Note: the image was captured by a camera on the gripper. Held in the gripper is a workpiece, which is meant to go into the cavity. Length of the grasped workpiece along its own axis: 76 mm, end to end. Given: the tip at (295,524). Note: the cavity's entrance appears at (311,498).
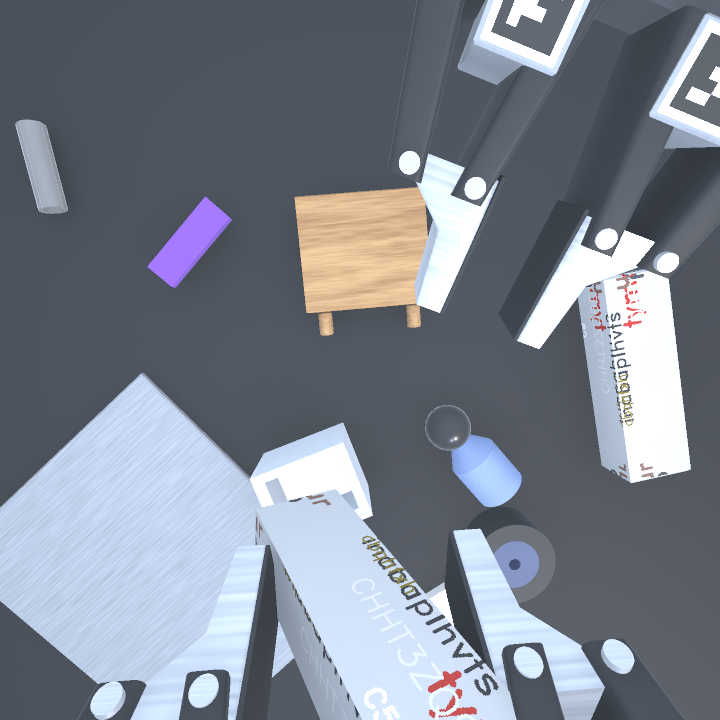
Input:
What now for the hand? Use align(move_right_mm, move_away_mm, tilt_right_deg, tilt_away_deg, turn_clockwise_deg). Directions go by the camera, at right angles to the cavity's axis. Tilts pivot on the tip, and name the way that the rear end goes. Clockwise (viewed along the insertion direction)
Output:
align(3.2, 1.9, -28, -5, -22)
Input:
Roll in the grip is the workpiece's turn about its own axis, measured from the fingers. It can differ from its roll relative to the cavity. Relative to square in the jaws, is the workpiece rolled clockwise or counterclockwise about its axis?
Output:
Clockwise
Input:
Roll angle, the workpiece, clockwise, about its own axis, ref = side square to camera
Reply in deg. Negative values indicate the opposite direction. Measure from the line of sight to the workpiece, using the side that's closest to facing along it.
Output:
27
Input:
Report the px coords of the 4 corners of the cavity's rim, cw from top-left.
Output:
(263,485), (337,456), (359,510), (287,539)
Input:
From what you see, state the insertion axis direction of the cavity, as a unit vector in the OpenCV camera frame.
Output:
[-0.05, -0.11, 0.99]
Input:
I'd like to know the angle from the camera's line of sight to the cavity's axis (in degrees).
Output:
25°
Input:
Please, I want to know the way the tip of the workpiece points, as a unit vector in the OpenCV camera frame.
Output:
[-0.49, -0.26, 0.83]
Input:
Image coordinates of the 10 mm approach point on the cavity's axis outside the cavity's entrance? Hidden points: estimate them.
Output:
(309,512)
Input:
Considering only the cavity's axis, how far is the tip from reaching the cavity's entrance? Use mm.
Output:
22.2 mm
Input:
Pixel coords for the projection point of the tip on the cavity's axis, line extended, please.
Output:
(306,532)
